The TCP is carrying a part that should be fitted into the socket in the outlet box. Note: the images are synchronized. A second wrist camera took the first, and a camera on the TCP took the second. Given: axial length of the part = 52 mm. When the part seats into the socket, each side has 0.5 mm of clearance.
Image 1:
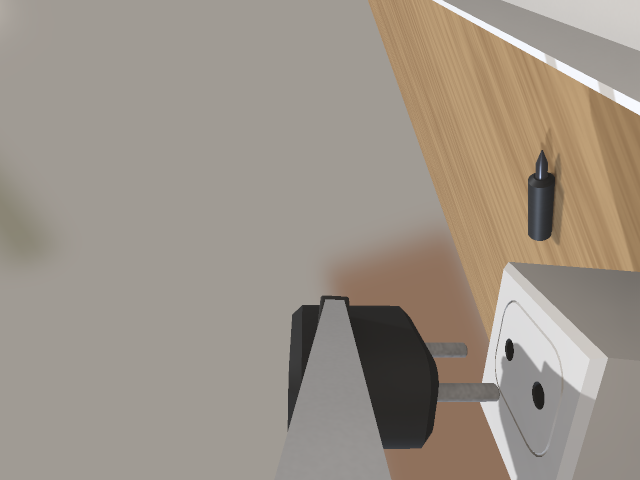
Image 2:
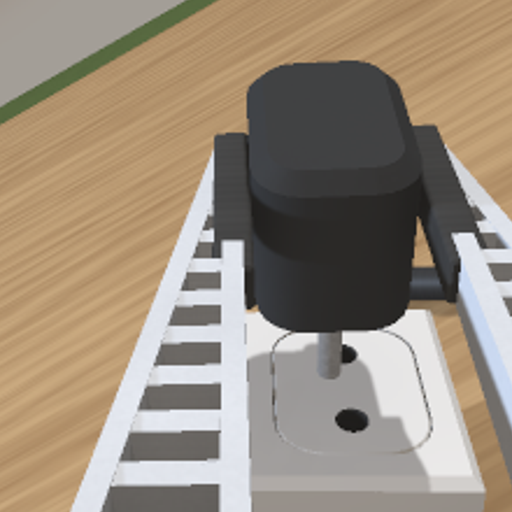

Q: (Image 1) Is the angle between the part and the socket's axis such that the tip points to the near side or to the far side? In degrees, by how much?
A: 7.8 degrees to the far side
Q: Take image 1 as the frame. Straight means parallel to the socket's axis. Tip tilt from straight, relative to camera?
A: 7.8° away from the camera.
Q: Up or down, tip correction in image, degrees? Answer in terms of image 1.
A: Down 5.5°
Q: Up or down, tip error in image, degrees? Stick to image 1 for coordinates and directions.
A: Up 5.5°
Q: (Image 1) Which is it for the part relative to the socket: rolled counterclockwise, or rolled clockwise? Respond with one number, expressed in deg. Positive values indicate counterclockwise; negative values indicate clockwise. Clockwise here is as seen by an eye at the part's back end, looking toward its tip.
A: 1.0
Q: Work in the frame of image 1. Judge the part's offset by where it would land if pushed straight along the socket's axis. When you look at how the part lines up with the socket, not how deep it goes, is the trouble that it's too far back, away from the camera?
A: Yes
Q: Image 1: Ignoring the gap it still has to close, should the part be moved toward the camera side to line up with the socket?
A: Yes
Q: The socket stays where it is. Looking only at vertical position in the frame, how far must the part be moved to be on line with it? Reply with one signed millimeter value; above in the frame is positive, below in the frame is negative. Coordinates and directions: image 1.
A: +0.8 mm
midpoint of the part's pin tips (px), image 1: (479, 369)
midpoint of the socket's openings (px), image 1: (522, 370)
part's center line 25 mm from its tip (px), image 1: (390, 369)
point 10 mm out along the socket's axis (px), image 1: (482, 366)
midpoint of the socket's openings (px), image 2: (347, 385)
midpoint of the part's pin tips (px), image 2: (324, 334)
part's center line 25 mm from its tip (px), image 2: (326, 238)
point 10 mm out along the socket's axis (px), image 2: (347, 344)
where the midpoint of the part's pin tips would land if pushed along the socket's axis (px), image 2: (323, 369)
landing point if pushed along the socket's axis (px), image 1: (512, 372)
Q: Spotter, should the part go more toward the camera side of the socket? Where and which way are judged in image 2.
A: Yes
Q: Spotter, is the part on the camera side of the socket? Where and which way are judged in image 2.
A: No
